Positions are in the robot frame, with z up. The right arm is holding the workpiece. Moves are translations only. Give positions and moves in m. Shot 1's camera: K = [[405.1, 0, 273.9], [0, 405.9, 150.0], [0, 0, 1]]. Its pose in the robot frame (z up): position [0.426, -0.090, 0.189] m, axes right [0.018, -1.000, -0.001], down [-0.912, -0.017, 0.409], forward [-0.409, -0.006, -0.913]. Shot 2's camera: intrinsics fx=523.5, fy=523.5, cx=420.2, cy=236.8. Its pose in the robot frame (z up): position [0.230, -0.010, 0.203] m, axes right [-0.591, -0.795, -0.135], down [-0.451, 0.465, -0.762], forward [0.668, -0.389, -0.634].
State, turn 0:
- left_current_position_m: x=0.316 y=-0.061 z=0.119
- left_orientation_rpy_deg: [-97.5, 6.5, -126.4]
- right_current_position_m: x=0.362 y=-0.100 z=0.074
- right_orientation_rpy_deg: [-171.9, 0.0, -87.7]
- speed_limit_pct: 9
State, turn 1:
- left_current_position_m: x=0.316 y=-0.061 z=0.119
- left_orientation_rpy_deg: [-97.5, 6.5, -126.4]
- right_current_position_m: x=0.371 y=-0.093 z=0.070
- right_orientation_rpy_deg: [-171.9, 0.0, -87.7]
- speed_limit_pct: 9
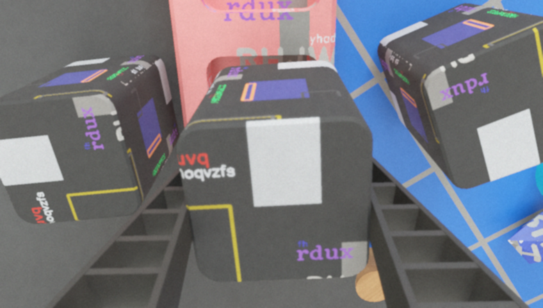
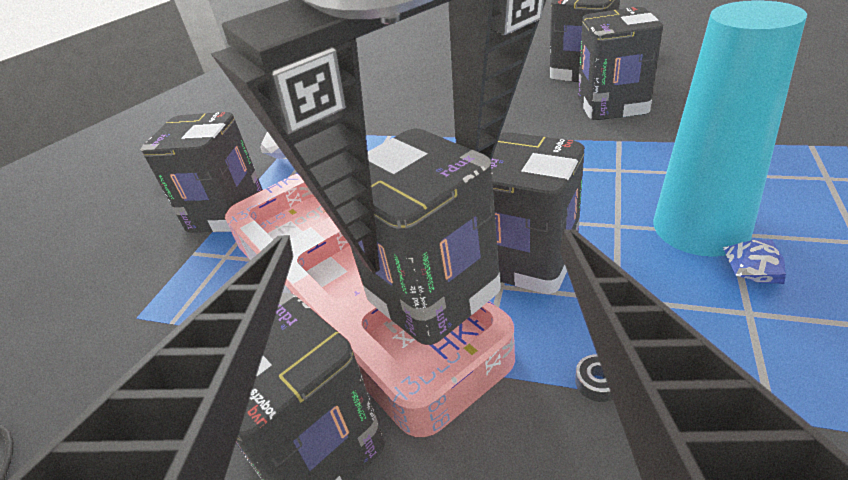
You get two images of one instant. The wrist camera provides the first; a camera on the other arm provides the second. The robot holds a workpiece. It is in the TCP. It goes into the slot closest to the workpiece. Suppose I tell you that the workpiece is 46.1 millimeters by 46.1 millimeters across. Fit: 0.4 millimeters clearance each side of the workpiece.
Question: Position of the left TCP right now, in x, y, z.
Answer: x=0.316 y=-0.061 z=0.119
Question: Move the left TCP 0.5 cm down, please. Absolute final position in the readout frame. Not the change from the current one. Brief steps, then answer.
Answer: Now at x=0.316 y=-0.061 z=0.119
Move by x=0.000 y=0.000 z=-0.005
x: 0.316 + 0.000 = 0.316
y: -0.061 + 0.000 = -0.061
z: 0.119 - 0.005 = 0.114
Final answer: x=0.316 y=-0.061 z=0.114
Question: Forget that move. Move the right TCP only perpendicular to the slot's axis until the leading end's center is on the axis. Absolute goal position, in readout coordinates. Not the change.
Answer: x=0.371 y=-0.087 z=0.070
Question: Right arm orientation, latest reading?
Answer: [-171.9, 0.0, -87.7]
